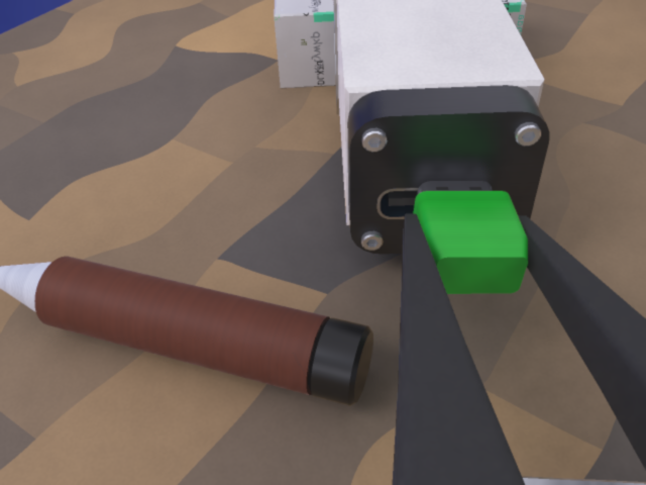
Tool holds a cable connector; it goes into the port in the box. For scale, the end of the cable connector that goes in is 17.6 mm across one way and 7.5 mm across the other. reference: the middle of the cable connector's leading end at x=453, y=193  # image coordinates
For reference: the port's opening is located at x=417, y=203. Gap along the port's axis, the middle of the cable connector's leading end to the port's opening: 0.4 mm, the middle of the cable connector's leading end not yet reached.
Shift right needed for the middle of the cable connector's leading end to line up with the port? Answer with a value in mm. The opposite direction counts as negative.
-8.8
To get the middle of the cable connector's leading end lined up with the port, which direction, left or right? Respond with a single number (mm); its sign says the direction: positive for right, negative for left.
-8.8
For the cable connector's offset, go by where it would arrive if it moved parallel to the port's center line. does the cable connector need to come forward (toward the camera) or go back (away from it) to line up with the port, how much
back, 0.9 mm
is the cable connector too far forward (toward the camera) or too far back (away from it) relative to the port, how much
too far forward, 0.9 mm
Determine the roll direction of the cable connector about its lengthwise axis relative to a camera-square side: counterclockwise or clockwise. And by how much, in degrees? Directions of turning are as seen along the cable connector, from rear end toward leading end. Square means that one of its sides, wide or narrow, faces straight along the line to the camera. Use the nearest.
clockwise, 22°
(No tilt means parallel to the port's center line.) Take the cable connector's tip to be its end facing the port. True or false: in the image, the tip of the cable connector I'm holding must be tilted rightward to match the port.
True
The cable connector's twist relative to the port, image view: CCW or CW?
CW
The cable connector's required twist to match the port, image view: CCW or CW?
CCW
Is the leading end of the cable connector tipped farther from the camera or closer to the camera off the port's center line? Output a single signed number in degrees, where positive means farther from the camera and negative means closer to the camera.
+1
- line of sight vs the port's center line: 40°
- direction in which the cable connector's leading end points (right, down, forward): [-0.03, -0.66, 0.75]
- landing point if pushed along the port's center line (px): x=453, y=192
